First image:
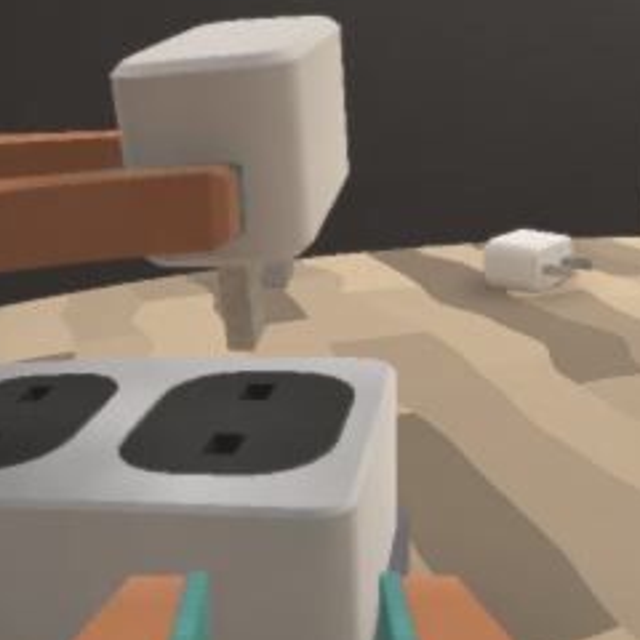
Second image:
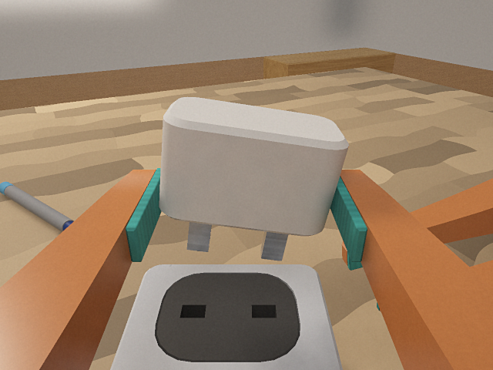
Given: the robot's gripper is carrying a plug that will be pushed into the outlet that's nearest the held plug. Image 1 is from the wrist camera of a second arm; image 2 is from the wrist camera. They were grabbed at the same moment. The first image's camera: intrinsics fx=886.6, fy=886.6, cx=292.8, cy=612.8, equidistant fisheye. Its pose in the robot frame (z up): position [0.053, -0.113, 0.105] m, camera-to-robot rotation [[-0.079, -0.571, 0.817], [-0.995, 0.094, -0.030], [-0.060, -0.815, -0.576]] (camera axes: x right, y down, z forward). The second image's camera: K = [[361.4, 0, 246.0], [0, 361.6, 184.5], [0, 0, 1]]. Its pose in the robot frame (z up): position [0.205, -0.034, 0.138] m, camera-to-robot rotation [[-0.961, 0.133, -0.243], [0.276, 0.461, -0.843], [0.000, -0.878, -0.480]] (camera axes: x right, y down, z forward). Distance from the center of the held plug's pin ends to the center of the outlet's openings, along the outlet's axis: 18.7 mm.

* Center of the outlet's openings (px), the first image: (241, 416)
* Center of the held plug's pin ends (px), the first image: (263, 309)
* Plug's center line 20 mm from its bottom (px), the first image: (251, 185)
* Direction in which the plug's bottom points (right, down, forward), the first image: [0.07, 0.72, 0.69]
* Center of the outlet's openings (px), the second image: (228, 311)
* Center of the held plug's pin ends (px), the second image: (234, 252)
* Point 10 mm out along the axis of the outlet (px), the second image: (227, 287)
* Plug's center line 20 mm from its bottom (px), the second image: (244, 194)
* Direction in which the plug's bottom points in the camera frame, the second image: [-0.15, 0.87, 0.46]
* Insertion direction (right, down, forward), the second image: [0.00, 0.88, 0.48]
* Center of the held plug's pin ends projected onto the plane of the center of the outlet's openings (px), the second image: (235, 297)
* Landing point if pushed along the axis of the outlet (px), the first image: (272, 421)

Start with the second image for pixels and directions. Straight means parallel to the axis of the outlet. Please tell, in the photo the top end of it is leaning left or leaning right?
right

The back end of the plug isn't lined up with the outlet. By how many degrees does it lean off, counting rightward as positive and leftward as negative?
+9°

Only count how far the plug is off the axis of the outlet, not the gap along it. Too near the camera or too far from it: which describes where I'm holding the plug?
Too far from it.

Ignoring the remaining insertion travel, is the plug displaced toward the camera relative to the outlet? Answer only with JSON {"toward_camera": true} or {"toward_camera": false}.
{"toward_camera": false}
